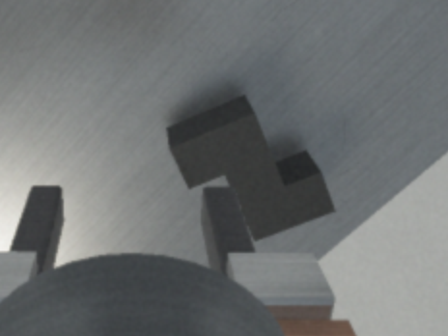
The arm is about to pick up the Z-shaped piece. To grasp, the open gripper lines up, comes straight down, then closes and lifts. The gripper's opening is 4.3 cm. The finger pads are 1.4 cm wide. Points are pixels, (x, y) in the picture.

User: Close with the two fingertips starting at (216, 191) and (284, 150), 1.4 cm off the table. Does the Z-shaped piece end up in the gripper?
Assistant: Yes.
